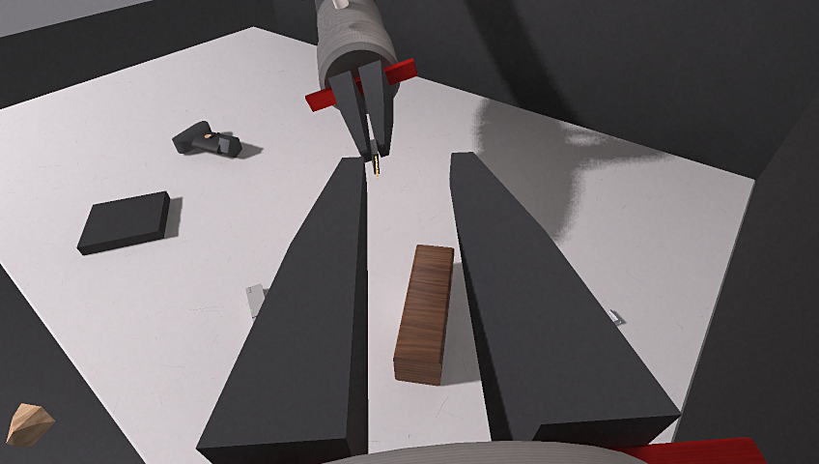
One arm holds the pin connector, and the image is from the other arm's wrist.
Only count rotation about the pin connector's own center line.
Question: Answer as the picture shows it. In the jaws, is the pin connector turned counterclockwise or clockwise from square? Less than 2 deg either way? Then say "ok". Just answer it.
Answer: clockwise
